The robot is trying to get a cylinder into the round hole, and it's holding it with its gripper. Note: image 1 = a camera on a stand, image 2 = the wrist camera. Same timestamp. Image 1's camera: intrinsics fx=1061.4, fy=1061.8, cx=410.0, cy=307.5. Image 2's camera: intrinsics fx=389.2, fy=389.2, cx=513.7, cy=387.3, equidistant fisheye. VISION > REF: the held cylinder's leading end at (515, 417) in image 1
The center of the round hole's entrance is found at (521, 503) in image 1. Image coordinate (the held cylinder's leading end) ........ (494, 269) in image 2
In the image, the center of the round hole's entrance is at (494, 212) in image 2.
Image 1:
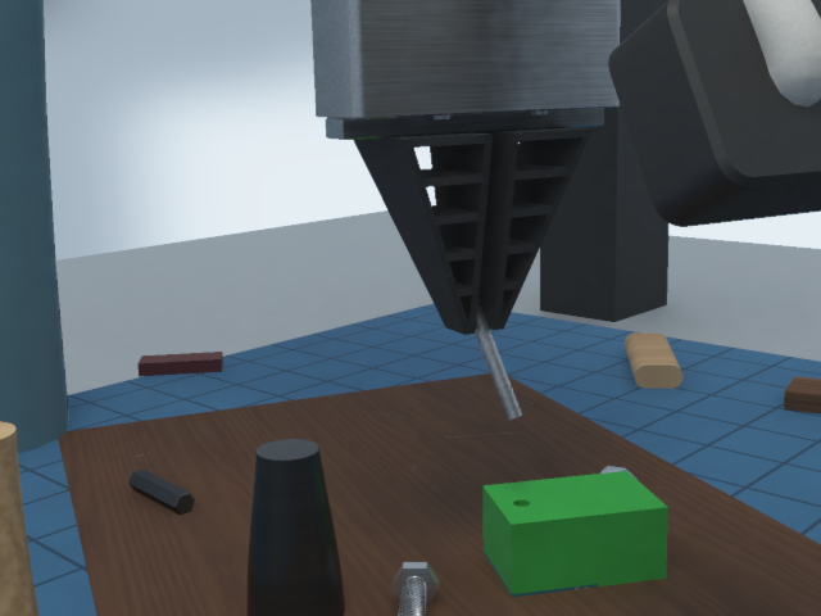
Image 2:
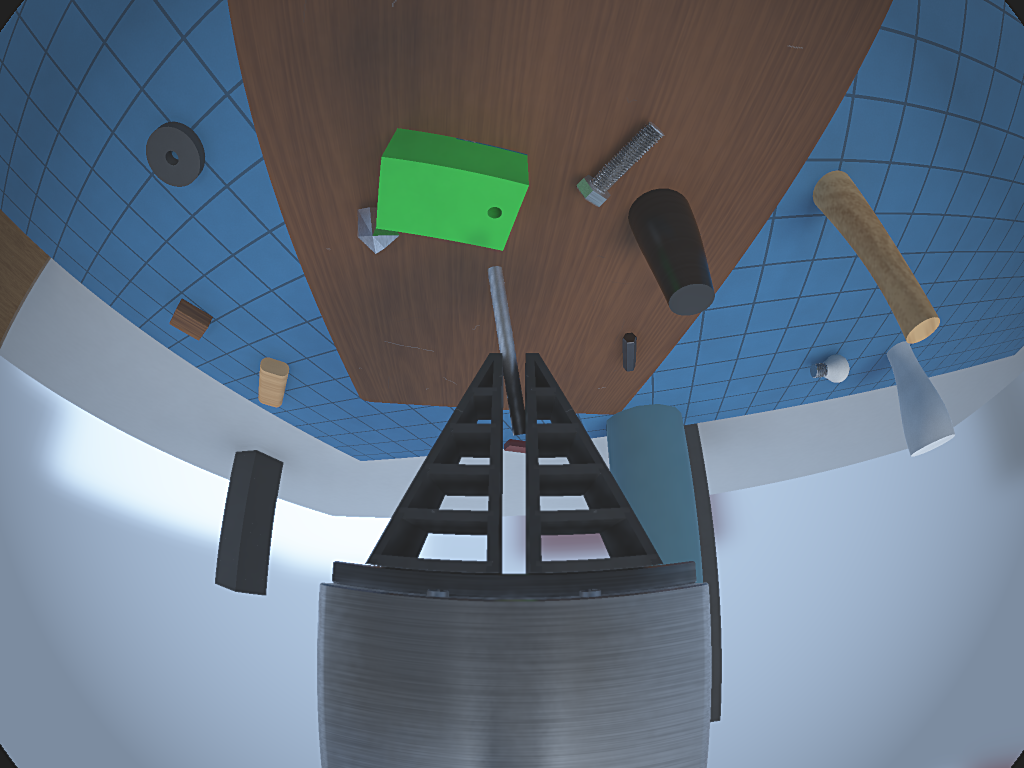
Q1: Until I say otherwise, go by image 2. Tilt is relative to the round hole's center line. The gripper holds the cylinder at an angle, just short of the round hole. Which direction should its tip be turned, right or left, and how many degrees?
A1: Right, 11 degrees

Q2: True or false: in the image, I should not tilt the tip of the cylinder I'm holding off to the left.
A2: True

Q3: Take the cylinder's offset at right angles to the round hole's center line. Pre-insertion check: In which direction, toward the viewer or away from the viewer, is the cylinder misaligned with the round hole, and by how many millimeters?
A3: Away from the viewer, 2.0 mm

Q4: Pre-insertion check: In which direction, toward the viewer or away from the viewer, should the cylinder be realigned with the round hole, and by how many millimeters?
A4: Toward the viewer, 2.0 mm

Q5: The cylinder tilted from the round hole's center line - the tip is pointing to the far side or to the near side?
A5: near side

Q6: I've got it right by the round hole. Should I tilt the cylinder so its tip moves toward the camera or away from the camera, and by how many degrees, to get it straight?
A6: Tip away from the camera, 23°
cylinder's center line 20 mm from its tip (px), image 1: (492, 358)
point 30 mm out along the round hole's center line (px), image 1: (521, 412)
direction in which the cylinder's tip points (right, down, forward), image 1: [0.35, 0.93, -0.08]
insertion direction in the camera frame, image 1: [0.03, 0.98, 0.21]
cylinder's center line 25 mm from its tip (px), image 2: (506, 344)
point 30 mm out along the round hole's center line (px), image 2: (491, 268)
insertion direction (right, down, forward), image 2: [0.00, -0.88, 0.47]
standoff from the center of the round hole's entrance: 28.1 mm
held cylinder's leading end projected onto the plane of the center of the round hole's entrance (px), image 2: (497, 217)
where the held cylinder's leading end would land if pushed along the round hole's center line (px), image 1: (516, 501)
